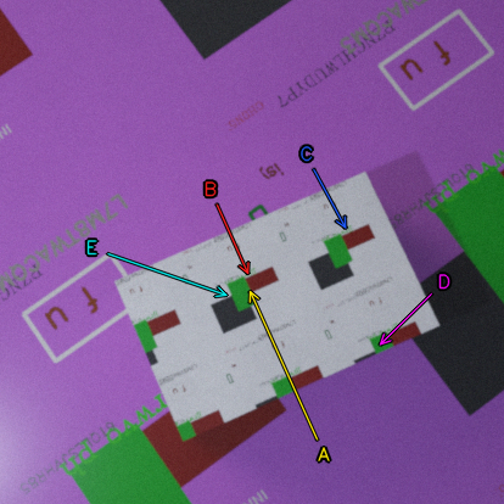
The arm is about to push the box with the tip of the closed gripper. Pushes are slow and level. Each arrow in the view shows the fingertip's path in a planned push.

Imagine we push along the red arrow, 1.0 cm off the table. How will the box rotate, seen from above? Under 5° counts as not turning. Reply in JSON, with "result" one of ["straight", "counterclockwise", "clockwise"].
{"result": "straight"}
